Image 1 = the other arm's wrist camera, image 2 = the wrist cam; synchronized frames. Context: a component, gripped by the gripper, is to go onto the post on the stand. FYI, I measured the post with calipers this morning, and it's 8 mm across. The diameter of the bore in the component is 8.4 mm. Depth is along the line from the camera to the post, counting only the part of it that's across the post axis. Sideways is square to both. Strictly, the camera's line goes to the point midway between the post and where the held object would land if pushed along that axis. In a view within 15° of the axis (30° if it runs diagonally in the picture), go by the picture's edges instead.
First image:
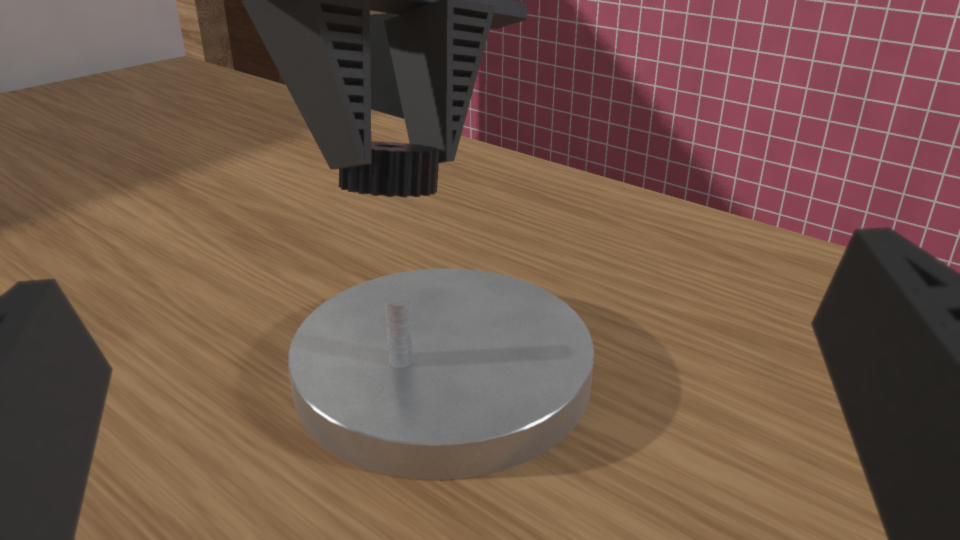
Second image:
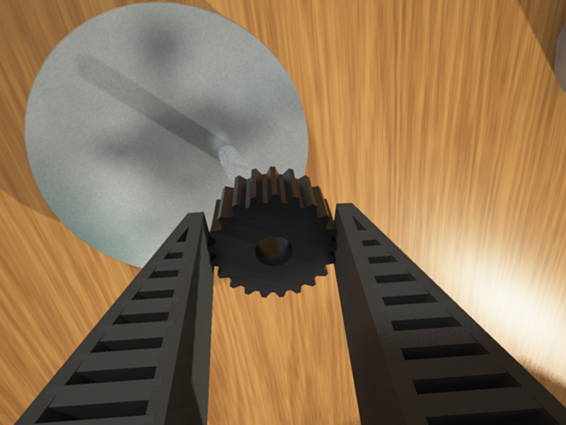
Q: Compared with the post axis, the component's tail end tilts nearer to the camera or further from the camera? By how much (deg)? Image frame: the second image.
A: further, 1°
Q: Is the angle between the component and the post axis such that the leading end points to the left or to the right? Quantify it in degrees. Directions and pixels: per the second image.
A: right, 16°
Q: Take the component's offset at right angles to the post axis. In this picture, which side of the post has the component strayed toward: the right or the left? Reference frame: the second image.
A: It has strayed toward the right.
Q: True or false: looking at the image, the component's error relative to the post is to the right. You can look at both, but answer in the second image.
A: True
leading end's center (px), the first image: (388, 189)
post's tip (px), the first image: (397, 299)
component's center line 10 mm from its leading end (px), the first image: (389, 155)
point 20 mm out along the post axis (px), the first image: (394, 243)
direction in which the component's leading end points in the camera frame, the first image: [-0.07, 0.97, 0.24]
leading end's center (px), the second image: (271, 219)
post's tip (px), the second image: (239, 173)
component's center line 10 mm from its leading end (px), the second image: (273, 244)
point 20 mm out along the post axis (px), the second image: (251, 193)
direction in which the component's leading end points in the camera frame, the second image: [-0.06, -0.55, 0.83]
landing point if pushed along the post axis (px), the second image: (242, 172)
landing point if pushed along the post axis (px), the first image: (394, 300)
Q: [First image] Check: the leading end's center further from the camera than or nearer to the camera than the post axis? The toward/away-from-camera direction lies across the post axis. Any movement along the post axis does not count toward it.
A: nearer
